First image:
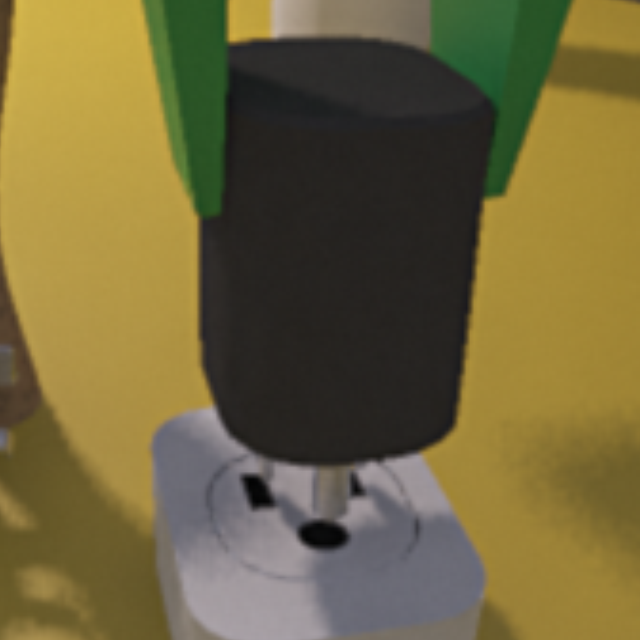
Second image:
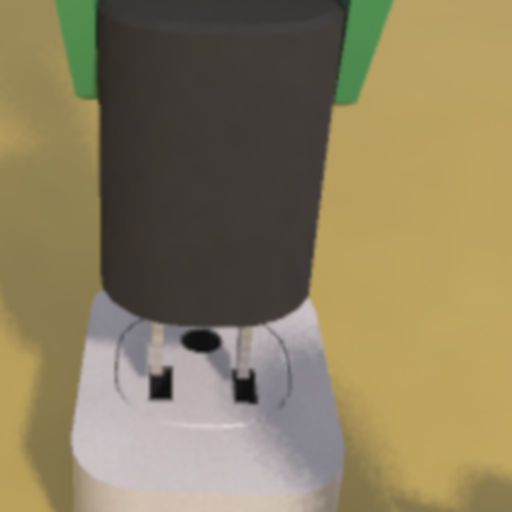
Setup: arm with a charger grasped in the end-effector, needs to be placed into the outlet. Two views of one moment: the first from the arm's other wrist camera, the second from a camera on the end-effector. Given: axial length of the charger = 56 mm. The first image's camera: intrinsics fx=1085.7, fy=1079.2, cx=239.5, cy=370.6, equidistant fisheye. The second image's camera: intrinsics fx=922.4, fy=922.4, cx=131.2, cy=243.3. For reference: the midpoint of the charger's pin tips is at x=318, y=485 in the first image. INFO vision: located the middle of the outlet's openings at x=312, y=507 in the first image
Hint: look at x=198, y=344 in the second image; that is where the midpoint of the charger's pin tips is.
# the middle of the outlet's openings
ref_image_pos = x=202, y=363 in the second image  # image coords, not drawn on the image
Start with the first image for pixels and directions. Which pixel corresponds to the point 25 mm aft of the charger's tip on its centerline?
x=327, y=319
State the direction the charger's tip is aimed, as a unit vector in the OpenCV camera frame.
[-0.01, 0.86, 0.51]
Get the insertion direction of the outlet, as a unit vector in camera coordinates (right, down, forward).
[-0.01, 0.86, 0.51]
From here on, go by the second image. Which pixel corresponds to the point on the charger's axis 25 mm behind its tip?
x=206, y=201
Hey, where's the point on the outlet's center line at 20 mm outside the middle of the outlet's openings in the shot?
x=207, y=254
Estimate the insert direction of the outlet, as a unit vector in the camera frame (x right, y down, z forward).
[0.00, 0.86, 0.51]
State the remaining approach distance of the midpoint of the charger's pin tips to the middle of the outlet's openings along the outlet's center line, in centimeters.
0.37 cm
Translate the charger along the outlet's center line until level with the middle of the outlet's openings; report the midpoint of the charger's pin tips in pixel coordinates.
x=197, y=363
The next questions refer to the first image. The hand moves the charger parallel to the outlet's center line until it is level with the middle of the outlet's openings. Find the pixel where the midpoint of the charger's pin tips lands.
x=316, y=507
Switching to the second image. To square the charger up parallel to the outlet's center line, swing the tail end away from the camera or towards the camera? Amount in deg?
0 degrees
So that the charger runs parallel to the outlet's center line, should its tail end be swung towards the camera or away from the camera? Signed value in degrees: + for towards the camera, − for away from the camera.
0
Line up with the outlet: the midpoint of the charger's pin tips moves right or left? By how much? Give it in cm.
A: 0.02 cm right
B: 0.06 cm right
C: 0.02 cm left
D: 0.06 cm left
B
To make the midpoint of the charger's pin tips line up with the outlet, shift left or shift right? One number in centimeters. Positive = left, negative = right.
-0.06
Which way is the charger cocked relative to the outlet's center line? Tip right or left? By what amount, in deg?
0 degrees
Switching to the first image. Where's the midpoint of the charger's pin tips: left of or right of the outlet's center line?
Right
